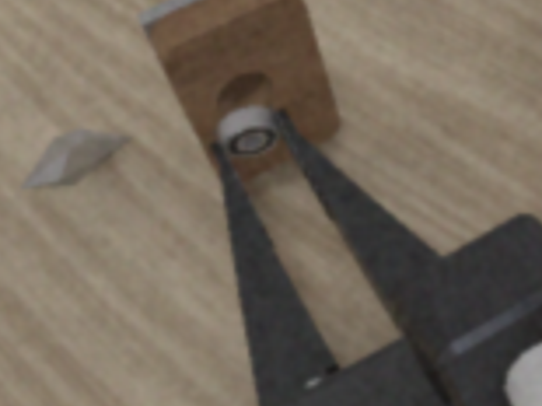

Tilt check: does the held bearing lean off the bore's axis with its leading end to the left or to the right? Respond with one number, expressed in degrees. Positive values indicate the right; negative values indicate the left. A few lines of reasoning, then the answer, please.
Leading end at [246, 124]
10 mm back along its center line: [255, 151]
If it were straight, that would be at [258, 148]
The difference has a component of 4.4 px to the left
At about 3.35 px/mm, that's 4.4 / 3.35 = 1.3 mm
Its tail end leans asin(1.3 / 10) = 7° that way, so its leading end points to the right
Final answer: 7
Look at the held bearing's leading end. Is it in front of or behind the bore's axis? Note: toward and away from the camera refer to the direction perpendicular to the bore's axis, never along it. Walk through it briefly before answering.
Leading end at [246, 124], bore at [245, 94]
Gap along the axis ≈ 8.2 mm
Pushed straight in, it lands at [236, 105]
Its miss has a component of 5.7 px away from the viewer
Scale that way ≈ 2.08 px/mm
Offset = 5.7 / 2.08 = 2.7 mm
Final answer: behind
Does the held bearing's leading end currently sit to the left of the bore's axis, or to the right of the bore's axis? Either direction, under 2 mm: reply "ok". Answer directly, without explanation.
left
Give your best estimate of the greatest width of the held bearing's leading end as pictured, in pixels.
58 px
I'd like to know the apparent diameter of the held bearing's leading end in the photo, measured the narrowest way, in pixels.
31 px
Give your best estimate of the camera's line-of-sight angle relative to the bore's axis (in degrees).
51 degrees
